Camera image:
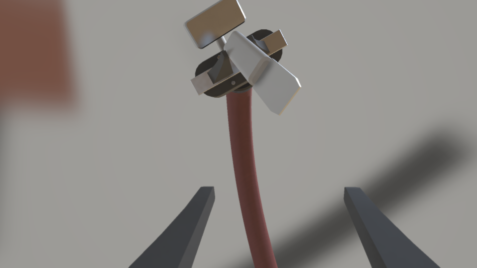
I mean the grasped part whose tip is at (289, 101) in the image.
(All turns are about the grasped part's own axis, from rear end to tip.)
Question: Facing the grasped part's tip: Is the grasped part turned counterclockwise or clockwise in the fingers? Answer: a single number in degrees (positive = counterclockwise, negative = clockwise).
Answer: 30.7

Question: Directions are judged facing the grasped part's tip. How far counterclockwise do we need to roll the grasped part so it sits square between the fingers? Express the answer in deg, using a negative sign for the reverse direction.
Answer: -30.7

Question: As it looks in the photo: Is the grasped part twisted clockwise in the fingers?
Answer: no
